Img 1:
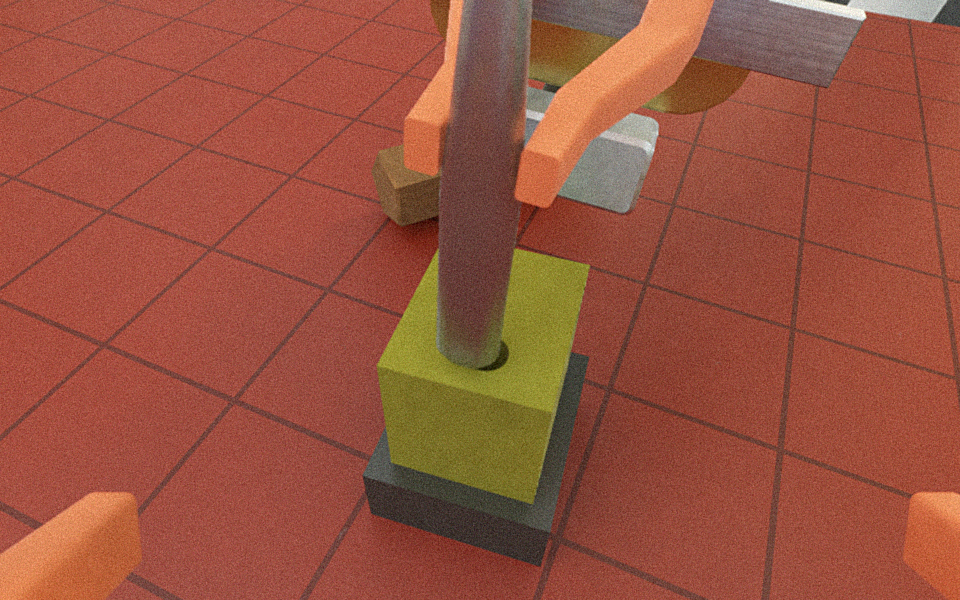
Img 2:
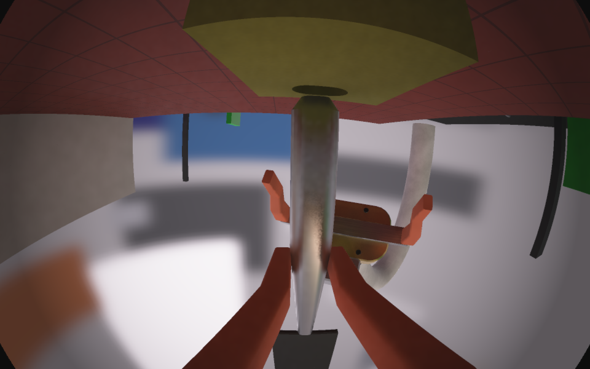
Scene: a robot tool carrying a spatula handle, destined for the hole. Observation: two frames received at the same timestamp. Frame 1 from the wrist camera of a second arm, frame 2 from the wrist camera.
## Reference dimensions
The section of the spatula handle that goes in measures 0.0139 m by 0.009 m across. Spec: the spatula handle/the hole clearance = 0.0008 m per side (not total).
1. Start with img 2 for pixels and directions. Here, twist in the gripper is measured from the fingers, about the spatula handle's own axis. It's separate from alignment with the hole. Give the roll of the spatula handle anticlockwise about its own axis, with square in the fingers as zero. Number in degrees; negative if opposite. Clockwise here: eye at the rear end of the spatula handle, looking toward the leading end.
0
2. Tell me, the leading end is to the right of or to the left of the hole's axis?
Left
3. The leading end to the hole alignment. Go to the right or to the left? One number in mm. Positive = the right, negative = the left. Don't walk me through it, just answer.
+1
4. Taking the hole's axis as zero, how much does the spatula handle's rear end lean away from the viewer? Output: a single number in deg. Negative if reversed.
+1
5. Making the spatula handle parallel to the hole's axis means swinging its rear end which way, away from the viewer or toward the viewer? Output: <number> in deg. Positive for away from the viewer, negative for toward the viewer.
-1
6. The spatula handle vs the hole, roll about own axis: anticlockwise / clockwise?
Clockwise
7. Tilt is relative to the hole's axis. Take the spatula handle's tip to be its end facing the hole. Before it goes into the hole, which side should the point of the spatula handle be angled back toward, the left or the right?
It should be angled back toward the right.
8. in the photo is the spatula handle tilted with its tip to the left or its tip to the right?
left
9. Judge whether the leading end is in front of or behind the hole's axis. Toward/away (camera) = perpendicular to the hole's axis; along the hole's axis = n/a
Behind
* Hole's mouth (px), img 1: (475,349)
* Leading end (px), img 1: (466,357)
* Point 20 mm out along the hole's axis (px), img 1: (477,287)
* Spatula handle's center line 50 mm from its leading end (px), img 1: (482,170)
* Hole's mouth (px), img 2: (319,90)
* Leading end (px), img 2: (315,97)
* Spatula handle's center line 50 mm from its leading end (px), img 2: (310,254)
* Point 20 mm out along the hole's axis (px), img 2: (315,162)
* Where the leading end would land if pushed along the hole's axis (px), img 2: (315,93)
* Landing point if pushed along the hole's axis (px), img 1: (466,360)
